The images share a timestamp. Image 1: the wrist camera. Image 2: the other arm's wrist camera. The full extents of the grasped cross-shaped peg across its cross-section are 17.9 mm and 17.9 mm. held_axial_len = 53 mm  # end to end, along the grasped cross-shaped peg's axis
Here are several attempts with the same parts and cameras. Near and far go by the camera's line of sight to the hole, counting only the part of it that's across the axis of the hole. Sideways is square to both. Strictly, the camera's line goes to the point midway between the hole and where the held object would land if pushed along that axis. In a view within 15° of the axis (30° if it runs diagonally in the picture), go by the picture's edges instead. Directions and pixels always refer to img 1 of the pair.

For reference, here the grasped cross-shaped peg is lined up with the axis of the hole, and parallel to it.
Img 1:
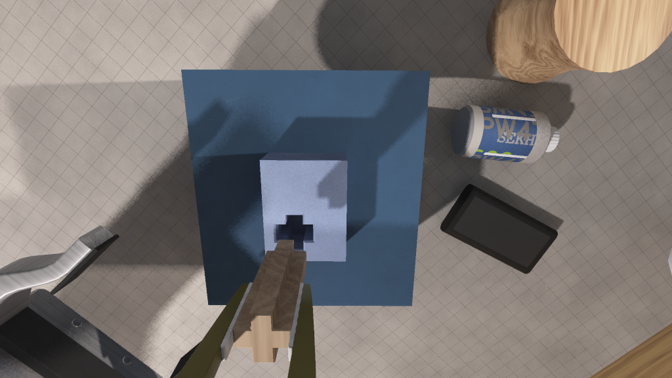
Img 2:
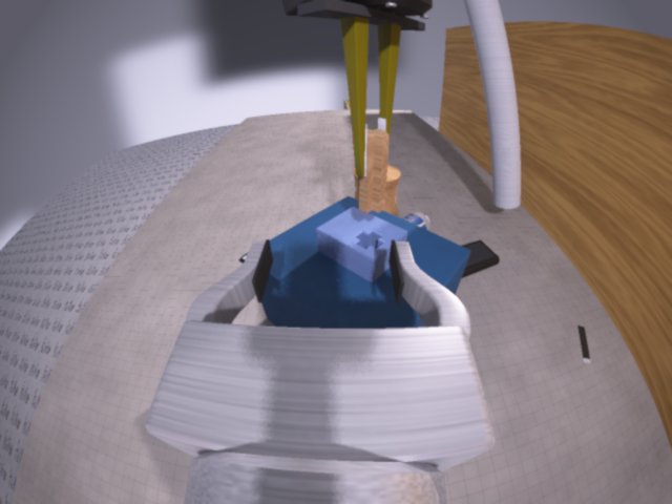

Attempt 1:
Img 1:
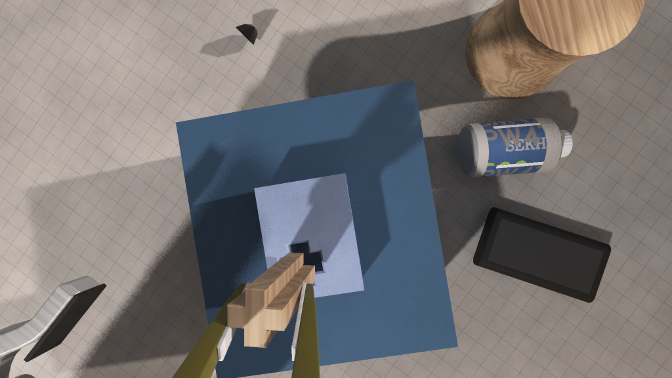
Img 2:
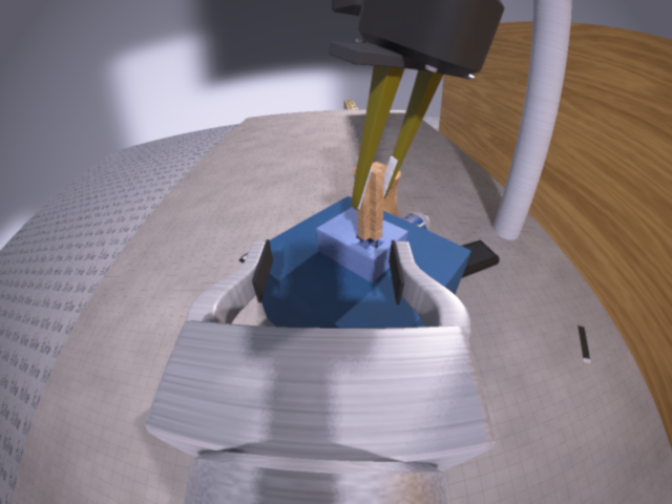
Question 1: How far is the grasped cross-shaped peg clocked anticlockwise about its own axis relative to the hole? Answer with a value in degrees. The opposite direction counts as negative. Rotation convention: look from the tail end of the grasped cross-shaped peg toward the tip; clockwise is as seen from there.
-10
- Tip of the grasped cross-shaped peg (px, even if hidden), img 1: (296, 271)

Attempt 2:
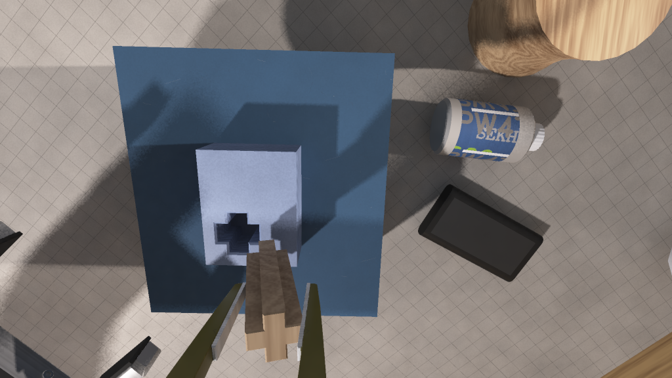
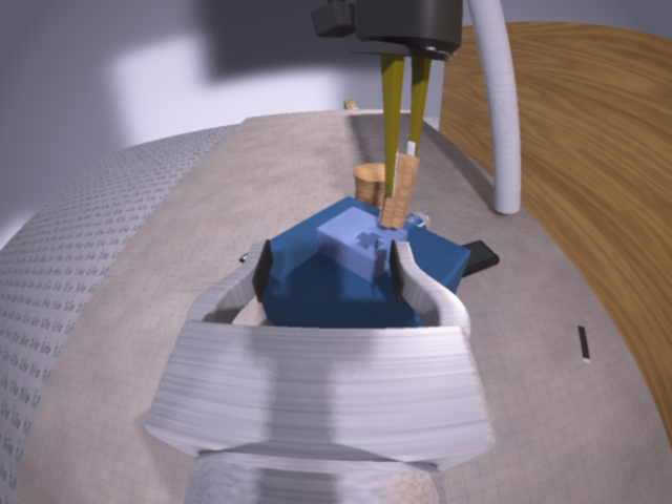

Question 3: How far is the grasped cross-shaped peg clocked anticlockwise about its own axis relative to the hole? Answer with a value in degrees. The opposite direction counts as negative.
1
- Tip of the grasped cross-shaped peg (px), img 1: (267, 257)

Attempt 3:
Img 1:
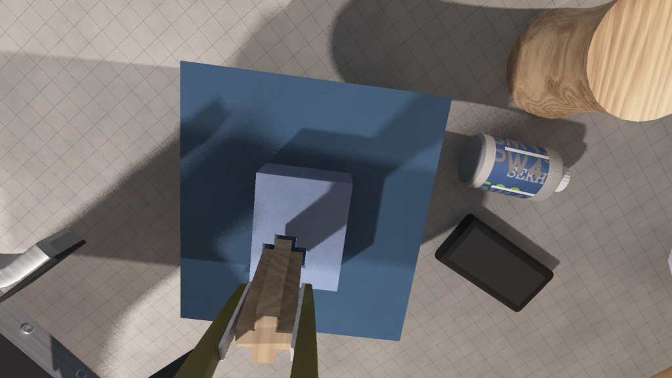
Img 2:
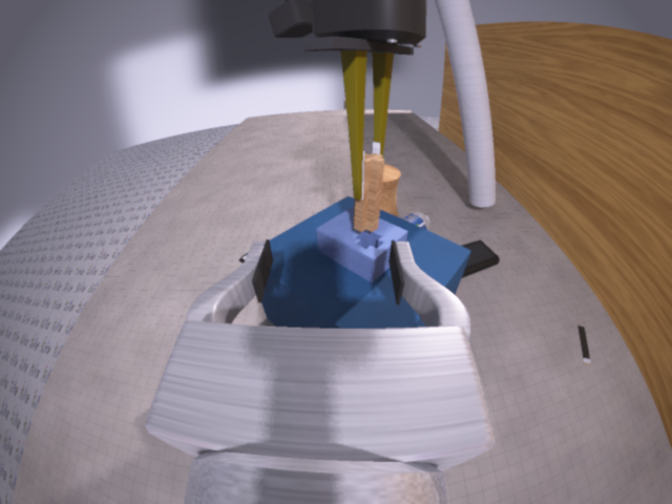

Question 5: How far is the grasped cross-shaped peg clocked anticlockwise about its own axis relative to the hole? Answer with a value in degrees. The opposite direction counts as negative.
-1
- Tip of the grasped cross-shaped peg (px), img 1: (282, 256)

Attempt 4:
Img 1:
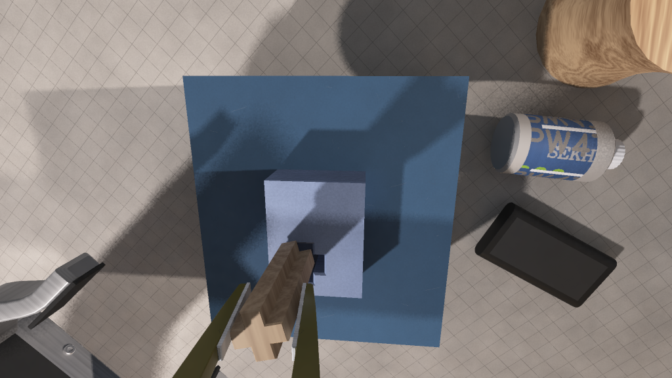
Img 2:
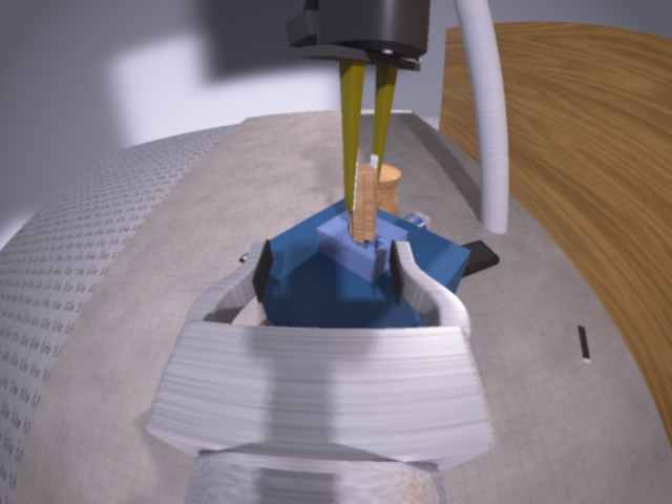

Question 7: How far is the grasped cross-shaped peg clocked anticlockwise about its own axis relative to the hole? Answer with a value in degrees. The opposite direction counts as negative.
14
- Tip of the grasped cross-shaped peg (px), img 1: (294, 259)

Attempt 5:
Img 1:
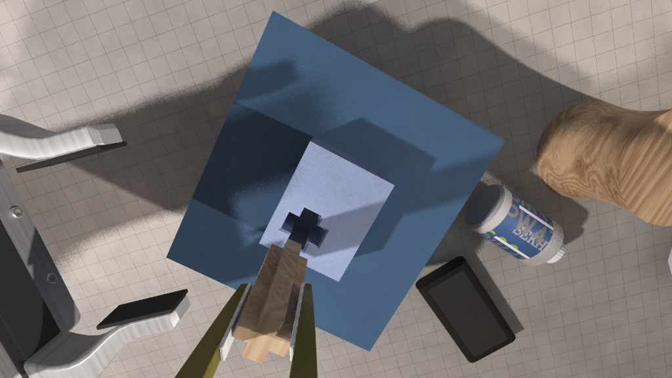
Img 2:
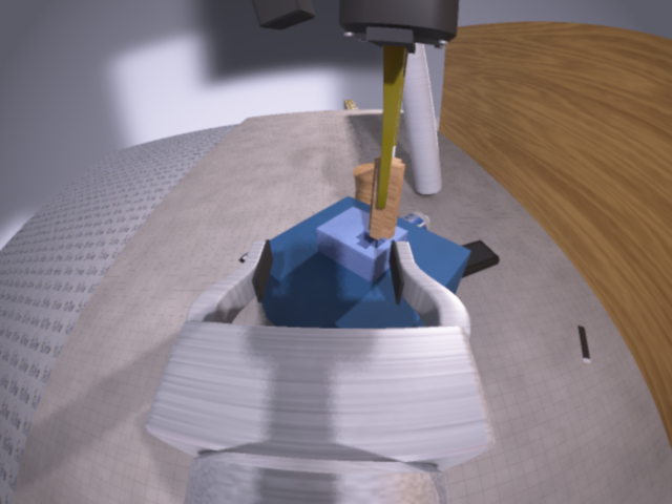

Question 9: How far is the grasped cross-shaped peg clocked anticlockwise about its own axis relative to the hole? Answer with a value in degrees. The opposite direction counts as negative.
2
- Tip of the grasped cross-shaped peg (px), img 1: (287, 257)
